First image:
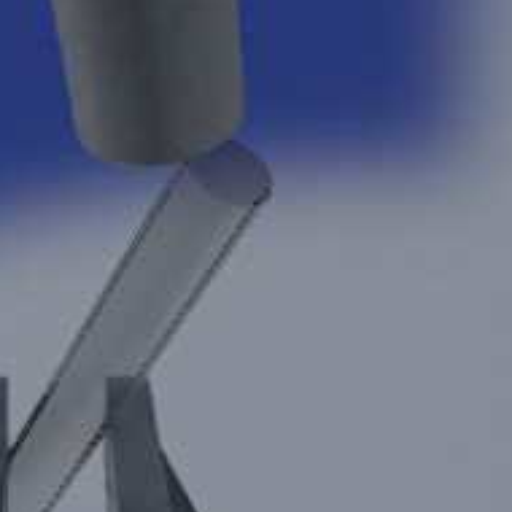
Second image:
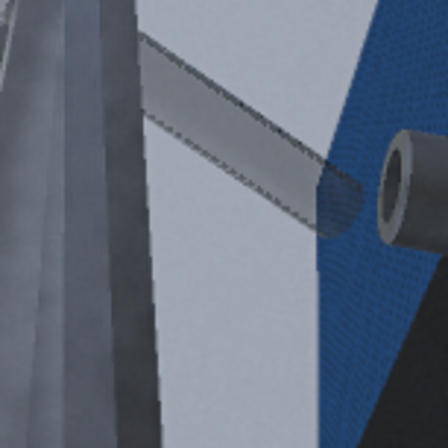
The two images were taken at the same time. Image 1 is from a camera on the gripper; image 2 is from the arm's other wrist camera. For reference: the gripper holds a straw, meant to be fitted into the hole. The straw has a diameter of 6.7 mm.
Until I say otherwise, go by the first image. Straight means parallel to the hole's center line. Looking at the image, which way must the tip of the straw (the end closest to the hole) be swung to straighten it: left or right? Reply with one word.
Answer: left
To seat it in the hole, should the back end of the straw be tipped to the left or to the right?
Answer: right
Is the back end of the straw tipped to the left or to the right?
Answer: left
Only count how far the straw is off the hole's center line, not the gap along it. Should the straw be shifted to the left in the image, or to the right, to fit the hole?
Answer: It should be shifted to the left.
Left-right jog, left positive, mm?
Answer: 4 mm
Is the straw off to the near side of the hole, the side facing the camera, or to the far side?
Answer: near
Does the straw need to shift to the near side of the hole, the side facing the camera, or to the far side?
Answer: far
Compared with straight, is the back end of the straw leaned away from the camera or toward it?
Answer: Away from the camera
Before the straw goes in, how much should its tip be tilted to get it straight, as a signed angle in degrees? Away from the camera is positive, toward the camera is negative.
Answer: +10°
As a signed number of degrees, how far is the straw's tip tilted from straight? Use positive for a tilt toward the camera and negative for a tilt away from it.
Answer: +10°
